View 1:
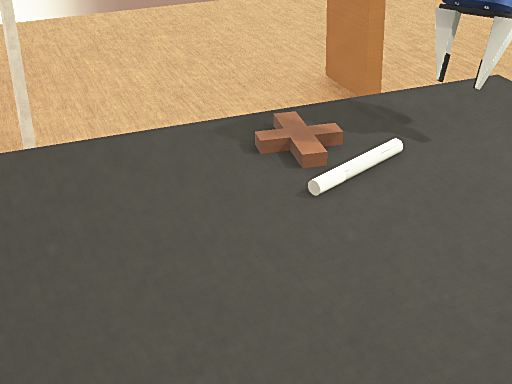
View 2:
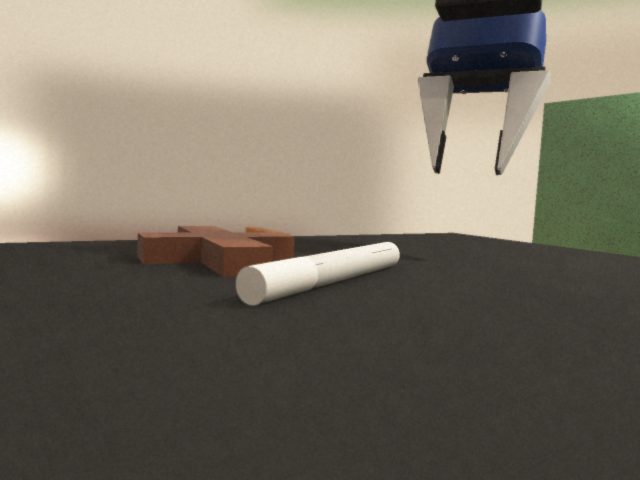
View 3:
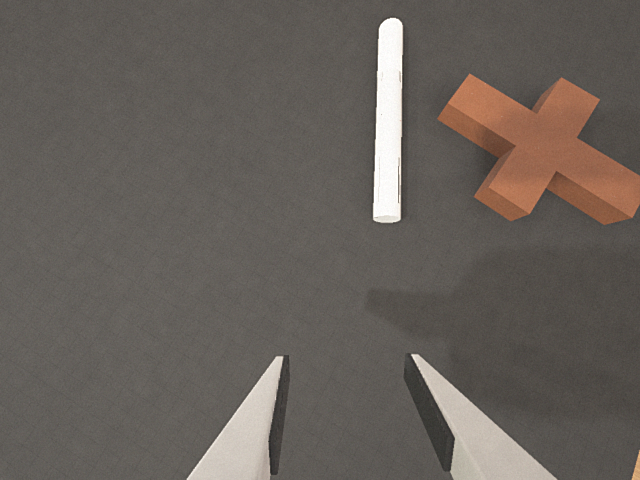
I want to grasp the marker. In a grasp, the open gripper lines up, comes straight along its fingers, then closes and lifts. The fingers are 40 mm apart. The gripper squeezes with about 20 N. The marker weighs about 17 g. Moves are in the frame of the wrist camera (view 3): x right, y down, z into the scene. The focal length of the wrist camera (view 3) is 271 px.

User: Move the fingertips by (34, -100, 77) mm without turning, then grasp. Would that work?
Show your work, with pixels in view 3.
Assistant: Open fingertips: (357, 151) and (420, 150)
Their height above the table: 10 mm
Way in: clear.
The fingers overlap it by 9 mm from their tips.
Width at the pads: 15 mm
Once gripped, the pads press on it about 10° from head-on.
Weight: about 17 g
Center of mass: (388, 116)
The pads can hold that.
Answer: Yes.
